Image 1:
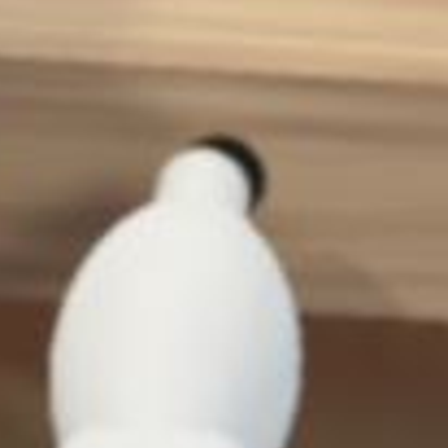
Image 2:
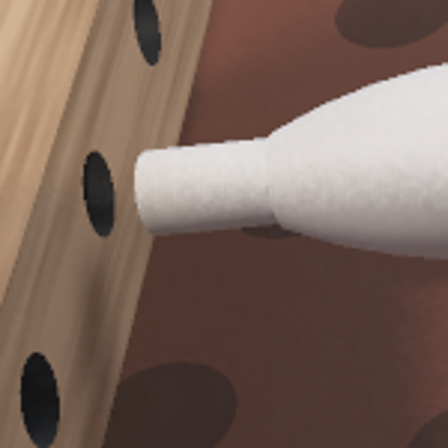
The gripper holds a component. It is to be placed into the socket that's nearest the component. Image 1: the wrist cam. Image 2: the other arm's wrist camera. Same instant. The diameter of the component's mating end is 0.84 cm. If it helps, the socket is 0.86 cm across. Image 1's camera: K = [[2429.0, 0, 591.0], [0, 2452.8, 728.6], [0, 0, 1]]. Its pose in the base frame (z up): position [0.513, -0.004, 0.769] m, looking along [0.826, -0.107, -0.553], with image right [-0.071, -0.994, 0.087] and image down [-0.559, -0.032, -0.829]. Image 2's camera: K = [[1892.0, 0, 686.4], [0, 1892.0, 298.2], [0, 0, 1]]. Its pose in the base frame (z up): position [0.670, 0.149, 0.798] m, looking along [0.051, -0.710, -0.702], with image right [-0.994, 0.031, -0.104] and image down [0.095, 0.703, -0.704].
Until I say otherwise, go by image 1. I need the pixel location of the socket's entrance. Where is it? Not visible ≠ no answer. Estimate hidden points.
(222, 178)
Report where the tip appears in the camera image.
(202, 193)
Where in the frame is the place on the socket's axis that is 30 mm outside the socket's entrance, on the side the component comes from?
(202, 311)
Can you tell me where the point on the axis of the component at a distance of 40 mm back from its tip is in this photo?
(174, 384)
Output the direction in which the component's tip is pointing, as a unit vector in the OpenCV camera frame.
[-0.08, -0.56, 0.83]
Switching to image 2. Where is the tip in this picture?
(148, 193)
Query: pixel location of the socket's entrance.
(99, 194)
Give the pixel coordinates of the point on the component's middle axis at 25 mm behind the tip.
(402, 167)
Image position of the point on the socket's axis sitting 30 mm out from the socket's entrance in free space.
(401, 163)
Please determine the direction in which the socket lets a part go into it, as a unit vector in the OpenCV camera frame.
[-0.99, 0.10, 0.05]
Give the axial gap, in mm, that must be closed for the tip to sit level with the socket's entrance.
5.4 mm
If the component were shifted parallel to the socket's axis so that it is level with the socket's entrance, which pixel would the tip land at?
(94, 199)
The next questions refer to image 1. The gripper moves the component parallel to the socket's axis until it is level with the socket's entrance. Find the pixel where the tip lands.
(206, 171)
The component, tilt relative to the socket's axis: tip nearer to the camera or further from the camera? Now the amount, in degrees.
0 deg
